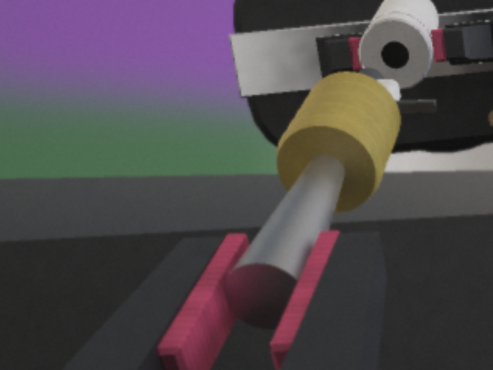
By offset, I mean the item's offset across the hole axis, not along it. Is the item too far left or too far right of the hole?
left
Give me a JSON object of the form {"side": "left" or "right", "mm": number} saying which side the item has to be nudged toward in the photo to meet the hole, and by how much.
{"side": "right", "mm": 2.7}
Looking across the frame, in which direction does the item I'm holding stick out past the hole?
To the left.
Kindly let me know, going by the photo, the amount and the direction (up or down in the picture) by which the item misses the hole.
Down, 0.6 mm
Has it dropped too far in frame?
Yes
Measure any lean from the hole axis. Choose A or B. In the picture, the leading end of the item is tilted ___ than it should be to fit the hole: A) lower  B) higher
B
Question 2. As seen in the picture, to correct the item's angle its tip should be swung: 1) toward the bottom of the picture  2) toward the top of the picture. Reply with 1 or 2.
1
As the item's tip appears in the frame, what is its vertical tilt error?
Tip tilted up
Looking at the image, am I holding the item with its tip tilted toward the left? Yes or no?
No
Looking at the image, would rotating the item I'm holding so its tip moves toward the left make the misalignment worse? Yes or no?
No
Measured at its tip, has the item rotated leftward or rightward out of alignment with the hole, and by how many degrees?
Rightward, 5°
